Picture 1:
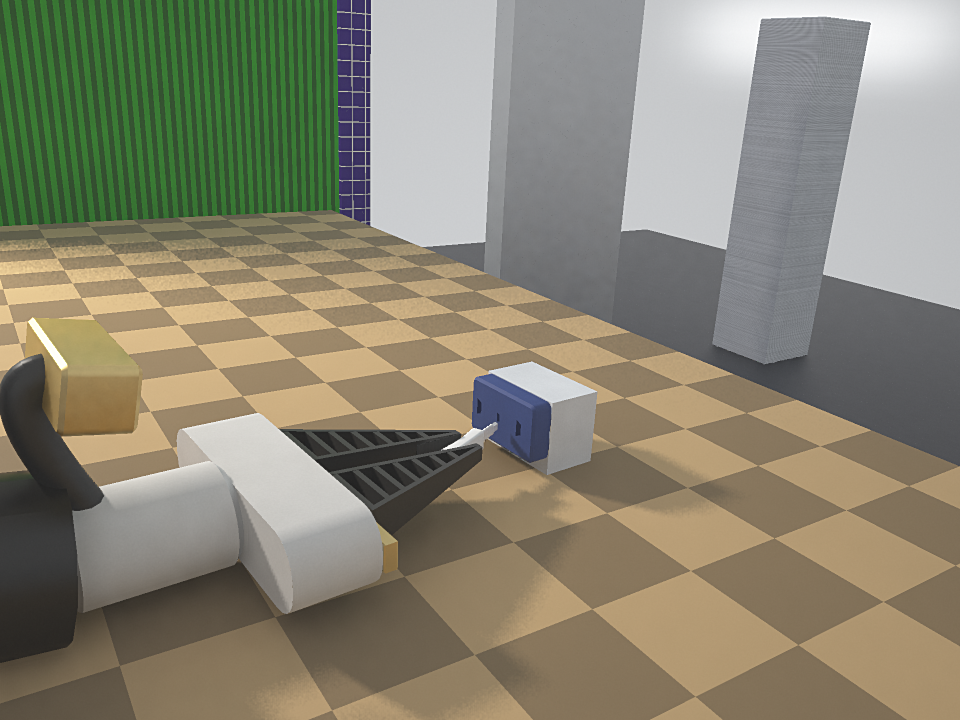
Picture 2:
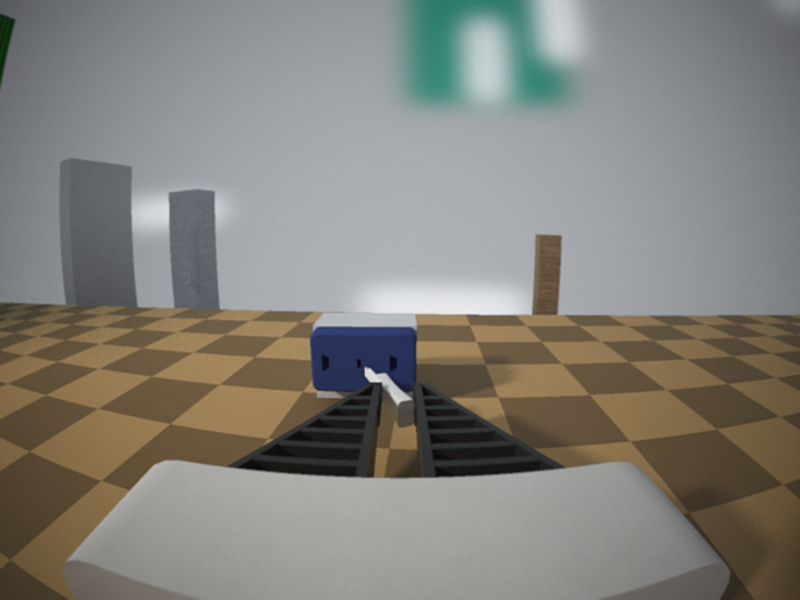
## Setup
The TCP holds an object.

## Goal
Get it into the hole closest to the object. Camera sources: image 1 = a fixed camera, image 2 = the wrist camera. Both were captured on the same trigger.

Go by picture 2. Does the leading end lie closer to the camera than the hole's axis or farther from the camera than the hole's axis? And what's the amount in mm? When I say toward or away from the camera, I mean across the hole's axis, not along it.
1 mm farther
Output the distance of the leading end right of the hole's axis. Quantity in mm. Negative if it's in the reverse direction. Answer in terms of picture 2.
4
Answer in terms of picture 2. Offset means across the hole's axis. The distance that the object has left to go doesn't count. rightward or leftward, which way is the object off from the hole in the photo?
rightward
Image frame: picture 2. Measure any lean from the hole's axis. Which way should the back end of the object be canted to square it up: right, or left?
It should be canted left.
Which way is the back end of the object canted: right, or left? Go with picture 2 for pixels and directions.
It's canted right.
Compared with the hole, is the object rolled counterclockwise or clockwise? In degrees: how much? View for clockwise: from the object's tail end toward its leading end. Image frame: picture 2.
0 degrees
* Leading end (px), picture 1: (496, 426)
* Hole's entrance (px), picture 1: (498, 417)
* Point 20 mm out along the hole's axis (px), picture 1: (466, 425)
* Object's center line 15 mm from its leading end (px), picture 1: (481, 436)
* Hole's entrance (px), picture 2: (359, 363)
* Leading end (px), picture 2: (366, 371)
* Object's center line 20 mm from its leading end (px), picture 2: (381, 386)
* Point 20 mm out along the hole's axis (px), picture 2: (354, 378)
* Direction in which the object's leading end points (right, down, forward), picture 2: [-0.39, -0.18, 0.90]
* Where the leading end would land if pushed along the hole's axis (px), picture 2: (367, 368)
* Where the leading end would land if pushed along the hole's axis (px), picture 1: (502, 424)
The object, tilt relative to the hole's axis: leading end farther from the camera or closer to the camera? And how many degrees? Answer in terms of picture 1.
20 degrees farther
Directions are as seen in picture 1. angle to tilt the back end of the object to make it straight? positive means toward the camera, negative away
-20°
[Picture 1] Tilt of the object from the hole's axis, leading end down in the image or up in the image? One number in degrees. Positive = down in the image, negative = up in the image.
-12
